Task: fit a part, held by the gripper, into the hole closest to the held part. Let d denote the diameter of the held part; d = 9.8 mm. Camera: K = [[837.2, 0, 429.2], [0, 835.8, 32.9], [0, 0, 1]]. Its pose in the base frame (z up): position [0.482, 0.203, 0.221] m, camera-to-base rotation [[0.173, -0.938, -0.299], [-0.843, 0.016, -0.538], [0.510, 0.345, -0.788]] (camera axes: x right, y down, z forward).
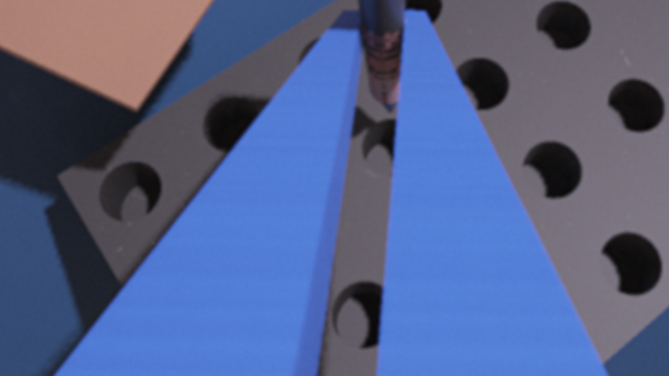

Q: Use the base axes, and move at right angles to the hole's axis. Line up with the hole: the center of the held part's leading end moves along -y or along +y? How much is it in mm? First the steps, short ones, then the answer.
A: Move right ≈ 0.1 mm, along [0.19, -0.87, 0.46]
Move farther from the camera ≈ -7.0 mm, along [0.71, -0.20, -0.67]
y: 0.1 × -0.87 + -7.0 × -0.2 = 1.3 mm
=> 1.3 mm +y
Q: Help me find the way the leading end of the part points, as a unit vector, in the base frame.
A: [-0.70, -0.46, -0.54]
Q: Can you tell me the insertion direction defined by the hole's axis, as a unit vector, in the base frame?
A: [-0.68, -0.45, -0.58]
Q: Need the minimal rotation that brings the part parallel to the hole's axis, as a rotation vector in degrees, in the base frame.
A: [1, -2, 0]
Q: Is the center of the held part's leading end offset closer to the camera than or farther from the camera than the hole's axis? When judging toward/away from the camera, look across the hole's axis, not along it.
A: Farther
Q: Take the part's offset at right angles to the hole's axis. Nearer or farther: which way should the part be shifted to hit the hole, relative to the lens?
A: Nearer
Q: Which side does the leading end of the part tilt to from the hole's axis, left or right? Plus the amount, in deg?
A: 1 deg right
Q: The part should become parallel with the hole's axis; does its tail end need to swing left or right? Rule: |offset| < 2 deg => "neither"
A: neither
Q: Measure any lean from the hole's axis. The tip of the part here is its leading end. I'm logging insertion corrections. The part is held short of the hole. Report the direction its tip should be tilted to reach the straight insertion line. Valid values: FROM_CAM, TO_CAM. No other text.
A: FROM_CAM
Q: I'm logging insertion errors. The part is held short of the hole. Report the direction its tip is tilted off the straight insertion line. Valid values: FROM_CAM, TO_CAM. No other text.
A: TO_CAM
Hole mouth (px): (391, 146)
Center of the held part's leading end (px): (390, 111)
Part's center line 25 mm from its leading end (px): (387, 72)
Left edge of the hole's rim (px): (361, 147)
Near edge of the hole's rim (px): (392, 175)
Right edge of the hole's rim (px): (421, 145)
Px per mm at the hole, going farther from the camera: 3.4
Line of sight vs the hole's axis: 18 deg
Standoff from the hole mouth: 9.7 mm
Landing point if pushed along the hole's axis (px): (390, 123)
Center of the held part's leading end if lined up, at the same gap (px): (391, 135)
